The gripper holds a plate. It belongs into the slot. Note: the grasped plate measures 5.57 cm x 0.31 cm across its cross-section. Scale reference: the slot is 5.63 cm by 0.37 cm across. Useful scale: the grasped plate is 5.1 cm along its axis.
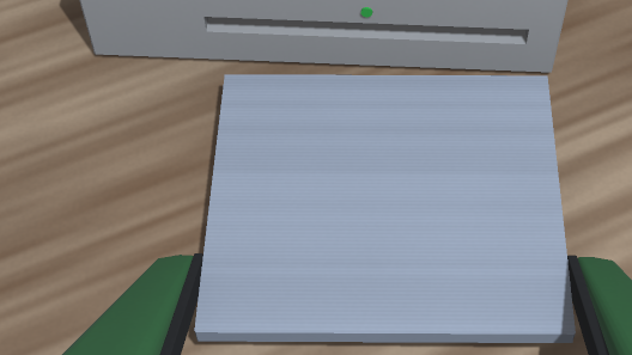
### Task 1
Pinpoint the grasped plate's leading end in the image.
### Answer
[386, 80]
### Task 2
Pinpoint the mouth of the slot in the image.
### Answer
[366, 30]
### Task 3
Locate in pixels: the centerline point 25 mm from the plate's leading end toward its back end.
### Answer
[385, 196]
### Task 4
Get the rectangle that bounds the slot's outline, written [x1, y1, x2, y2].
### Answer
[203, 16, 529, 44]
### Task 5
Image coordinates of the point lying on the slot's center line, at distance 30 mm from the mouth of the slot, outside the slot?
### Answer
[359, 167]
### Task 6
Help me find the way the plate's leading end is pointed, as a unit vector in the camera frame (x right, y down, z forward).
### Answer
[0.01, -0.82, 0.57]
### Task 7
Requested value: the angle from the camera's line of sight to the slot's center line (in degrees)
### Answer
46°
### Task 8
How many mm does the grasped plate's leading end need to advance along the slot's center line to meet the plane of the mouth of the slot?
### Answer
7.5 mm
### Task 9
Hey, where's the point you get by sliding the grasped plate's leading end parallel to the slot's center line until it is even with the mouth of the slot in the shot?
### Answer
[387, 48]
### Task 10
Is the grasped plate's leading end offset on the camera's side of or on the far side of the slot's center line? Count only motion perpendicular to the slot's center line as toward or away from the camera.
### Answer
Far side
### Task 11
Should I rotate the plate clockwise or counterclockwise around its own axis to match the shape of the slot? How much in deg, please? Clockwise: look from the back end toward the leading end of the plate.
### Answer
Clockwise, 1°
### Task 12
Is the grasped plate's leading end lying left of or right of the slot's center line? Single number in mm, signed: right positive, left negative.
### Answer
3.8
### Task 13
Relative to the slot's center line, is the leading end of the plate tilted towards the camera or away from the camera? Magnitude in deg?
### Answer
Away, 1°
